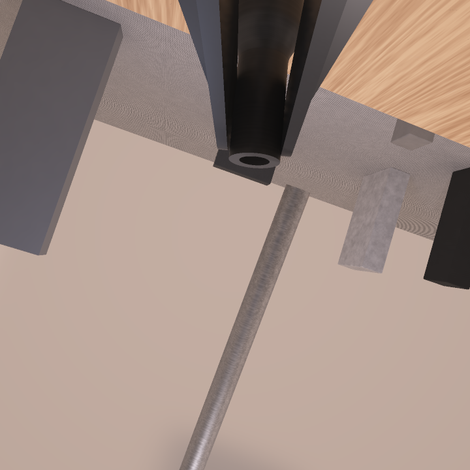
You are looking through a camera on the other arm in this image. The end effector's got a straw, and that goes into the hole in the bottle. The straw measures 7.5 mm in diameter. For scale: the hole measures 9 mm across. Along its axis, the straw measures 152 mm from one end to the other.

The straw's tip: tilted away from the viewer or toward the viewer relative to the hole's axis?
toward
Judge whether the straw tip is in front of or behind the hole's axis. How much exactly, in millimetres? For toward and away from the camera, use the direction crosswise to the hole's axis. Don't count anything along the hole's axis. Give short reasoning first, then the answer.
Tip at (298, 188), hole at (254, 160)
Gap along the axis ≈ 7.0 mm
Pushed straight in, it lands at (300, 165)
Its miss has a component of 1.4 px away from the viewer
Scale that way ≈ 0.98 px/mm
Offset = 1.4 / 0.98 = 1.4 mm
Final answer: behind, 1.4 mm
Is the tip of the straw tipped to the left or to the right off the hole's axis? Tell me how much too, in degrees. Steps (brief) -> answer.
Tip at (298, 188)
50 mm back along its center line: (240, 341)
If it were straight, that would be at (285, 362)
The difference has a component of 46.3 px to the left
At about 3.4 px/mm, that's 46.3 / 3.4 = 13.6 mm
Its back end leans asin(13.6 / 50) = 16° that way, so its tip points to the right
Final answer: right, 16°
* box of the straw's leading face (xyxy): [286, 184, 310, 192]
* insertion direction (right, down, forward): [0.09, -0.99, 0.11]
